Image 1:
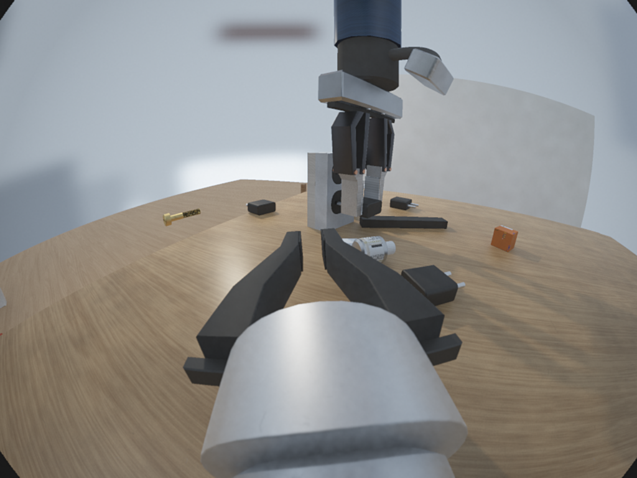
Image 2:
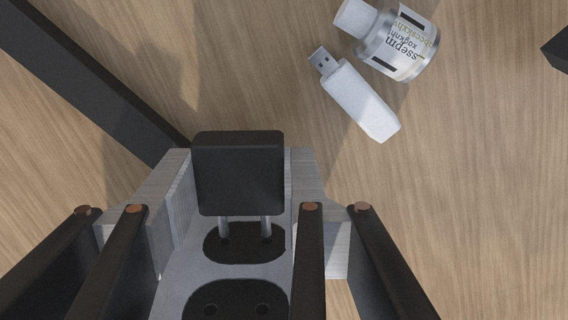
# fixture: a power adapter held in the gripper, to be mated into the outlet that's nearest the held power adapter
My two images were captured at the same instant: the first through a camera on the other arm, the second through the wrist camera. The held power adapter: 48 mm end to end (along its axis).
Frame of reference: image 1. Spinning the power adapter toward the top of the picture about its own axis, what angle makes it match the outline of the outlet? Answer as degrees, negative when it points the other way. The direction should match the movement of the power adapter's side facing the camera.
0
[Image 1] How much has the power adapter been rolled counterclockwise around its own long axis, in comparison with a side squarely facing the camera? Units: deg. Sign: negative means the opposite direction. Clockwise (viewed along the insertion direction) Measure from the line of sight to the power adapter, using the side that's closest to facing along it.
16
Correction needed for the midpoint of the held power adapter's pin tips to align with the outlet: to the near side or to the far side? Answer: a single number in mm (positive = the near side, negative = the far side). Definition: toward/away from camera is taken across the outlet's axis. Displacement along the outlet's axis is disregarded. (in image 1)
-0.1
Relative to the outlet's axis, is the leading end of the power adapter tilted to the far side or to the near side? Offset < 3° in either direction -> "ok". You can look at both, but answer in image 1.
ok
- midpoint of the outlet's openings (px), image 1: (340, 201)
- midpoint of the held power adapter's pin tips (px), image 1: (342, 202)
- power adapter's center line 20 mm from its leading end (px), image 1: (355, 204)
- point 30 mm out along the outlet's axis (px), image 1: (360, 205)
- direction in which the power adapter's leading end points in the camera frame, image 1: [-0.75, -0.25, 0.61]
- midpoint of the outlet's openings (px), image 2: (245, 240)
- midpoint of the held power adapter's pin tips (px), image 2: (245, 235)
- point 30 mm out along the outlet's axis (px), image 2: (241, 183)
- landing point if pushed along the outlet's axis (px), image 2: (245, 240)
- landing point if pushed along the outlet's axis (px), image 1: (340, 201)
